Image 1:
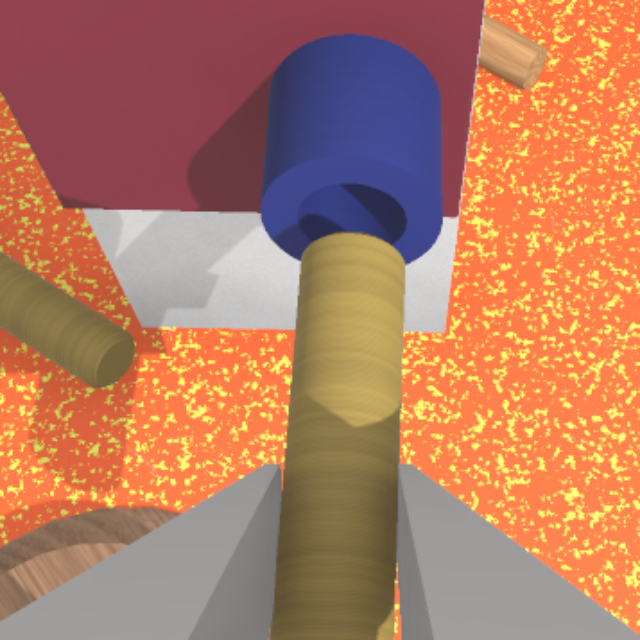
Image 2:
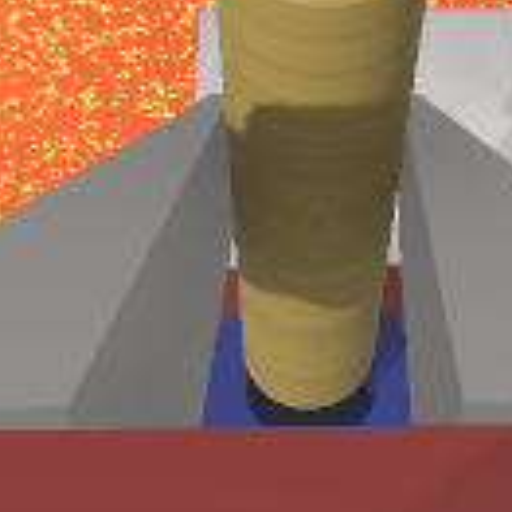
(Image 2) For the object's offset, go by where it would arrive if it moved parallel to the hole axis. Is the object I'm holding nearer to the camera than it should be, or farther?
It's farther than it should be.

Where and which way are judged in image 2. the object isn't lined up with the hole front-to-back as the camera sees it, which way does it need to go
forward, toward the camera

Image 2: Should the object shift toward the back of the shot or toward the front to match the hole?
Toward the front
